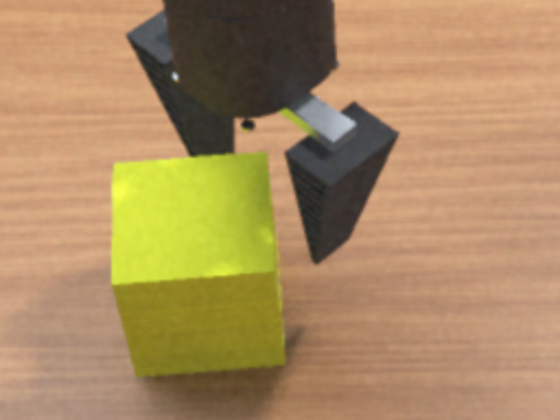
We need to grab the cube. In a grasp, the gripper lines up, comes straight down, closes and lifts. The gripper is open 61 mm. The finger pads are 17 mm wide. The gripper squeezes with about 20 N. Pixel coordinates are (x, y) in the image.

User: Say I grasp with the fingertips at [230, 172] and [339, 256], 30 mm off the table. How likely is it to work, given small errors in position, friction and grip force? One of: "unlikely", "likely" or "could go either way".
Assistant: unlikely
